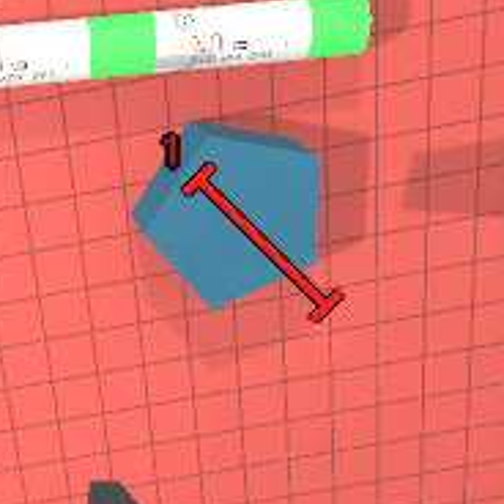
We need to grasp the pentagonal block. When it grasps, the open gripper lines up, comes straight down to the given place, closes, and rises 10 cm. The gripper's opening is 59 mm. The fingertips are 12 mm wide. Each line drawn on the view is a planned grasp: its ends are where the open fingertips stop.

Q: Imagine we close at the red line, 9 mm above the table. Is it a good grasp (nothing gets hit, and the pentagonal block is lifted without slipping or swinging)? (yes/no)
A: no
